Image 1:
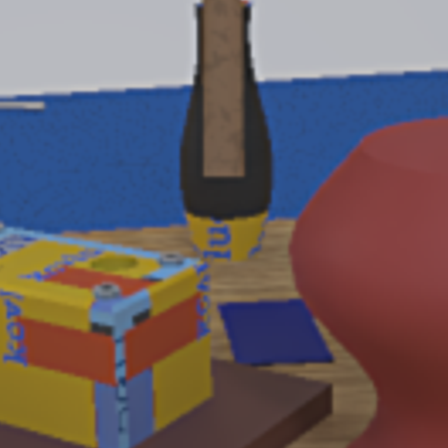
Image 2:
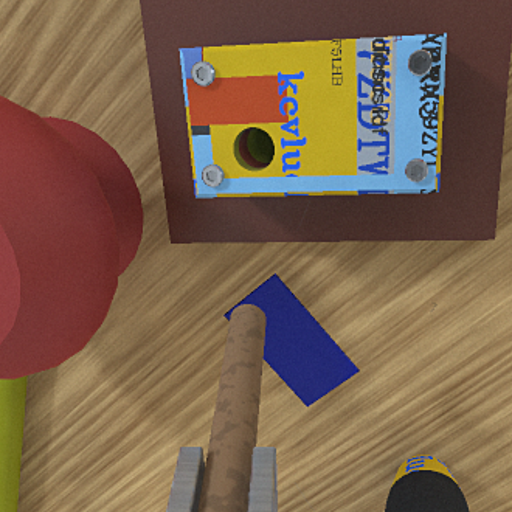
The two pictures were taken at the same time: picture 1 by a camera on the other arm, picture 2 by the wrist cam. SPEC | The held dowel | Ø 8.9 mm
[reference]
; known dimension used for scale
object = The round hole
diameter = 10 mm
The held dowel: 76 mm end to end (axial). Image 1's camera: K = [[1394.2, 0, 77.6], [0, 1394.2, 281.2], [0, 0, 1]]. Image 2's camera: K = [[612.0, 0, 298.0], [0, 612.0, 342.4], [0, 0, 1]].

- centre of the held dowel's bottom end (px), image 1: [223, 176]
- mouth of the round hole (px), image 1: [114, 263]
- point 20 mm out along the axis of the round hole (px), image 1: [110, 169]
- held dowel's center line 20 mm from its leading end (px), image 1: [222, 86]
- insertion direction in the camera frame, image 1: [0.05, 0.95, 0.32]
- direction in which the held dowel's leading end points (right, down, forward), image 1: [0.02, 1.00, 0.09]
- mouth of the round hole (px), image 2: [253, 149]
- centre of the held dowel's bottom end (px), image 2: [248, 319]
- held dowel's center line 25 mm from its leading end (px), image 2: [240, 382]
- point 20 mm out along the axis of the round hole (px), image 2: [234, 159]
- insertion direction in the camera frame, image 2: [0.13, -0.39, 0.91]
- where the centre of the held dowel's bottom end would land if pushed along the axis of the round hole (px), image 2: [255, 306]
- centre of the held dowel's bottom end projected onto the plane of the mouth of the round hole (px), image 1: [224, 217]

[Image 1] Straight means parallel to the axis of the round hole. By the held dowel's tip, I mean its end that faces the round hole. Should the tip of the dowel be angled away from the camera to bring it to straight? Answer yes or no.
yes

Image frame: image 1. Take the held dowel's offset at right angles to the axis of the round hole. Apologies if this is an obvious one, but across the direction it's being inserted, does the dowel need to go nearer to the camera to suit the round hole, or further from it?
nearer

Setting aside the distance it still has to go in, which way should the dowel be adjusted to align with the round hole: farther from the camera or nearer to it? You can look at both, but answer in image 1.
Nearer

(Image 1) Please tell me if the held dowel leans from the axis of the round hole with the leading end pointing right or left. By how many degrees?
1° left
